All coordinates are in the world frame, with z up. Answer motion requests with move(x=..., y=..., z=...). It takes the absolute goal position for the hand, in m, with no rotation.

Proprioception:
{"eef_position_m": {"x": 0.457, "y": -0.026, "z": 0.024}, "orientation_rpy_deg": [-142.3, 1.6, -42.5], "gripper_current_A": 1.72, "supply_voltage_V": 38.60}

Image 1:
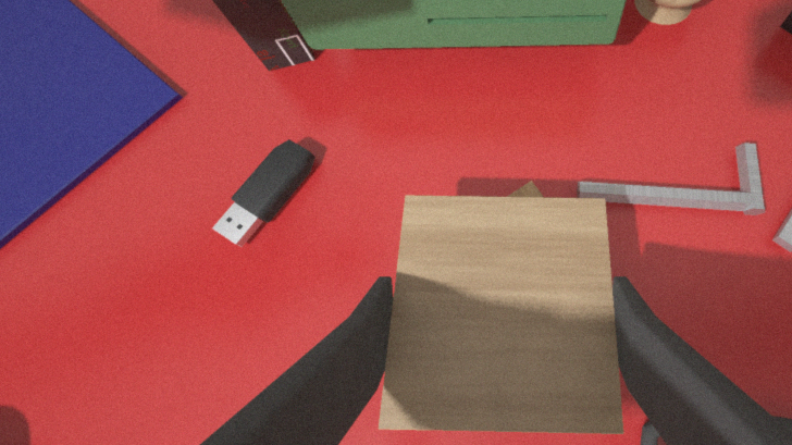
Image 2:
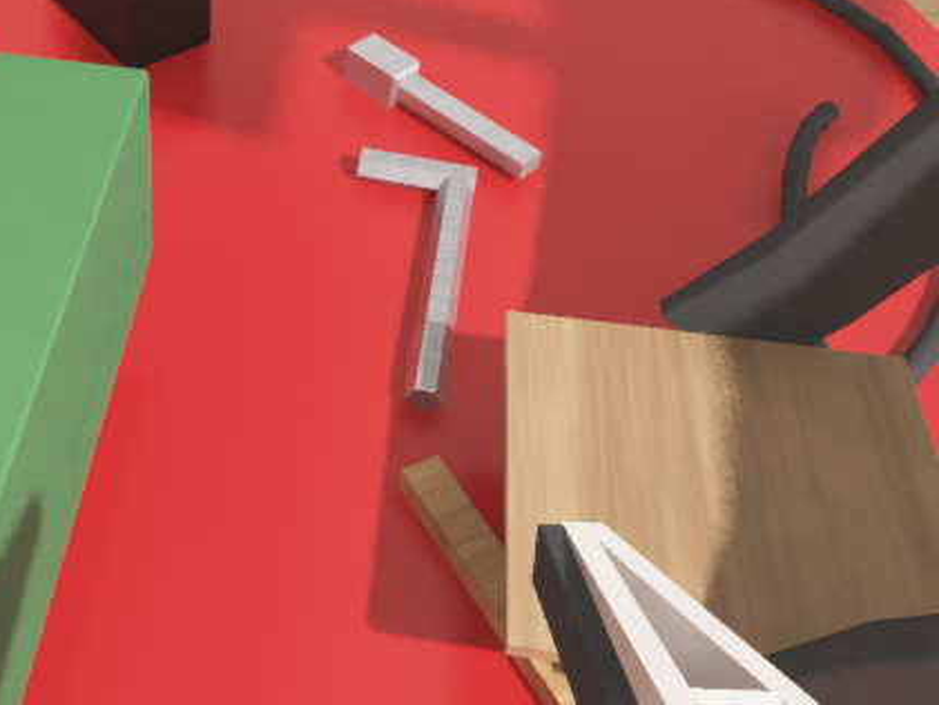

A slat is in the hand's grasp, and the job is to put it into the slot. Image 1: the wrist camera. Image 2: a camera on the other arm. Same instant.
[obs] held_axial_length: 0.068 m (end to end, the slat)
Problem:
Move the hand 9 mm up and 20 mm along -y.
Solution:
move(x=0.457, y=-0.046, z=0.033)
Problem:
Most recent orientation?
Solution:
[-142.3, 1.6, -42.5]
